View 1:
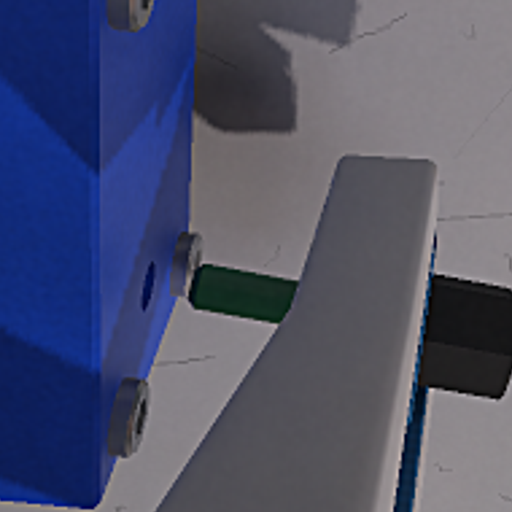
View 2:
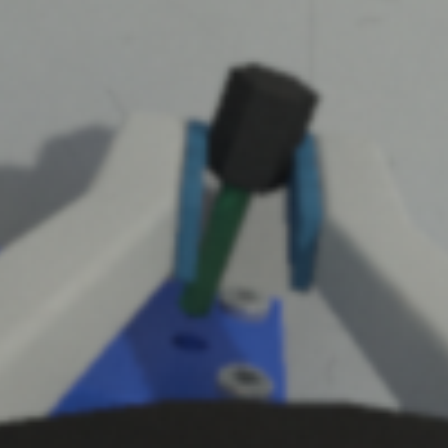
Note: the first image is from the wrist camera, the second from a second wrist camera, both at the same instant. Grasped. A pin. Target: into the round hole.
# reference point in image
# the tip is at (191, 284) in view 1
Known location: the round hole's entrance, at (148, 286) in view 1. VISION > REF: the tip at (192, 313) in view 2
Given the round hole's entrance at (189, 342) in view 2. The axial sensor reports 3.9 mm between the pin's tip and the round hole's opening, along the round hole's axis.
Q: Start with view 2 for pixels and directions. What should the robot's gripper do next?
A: Tilt the pin's tail end 7 degrees left and 3 degrees closer to the camera, pivoting on its tip. Then slide it straight in.
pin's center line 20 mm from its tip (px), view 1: (398, 322)
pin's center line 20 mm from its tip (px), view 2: (245, 166)
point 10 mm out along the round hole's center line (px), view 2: (205, 271)
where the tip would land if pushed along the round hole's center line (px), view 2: (186, 340)
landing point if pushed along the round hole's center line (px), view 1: (149, 279)
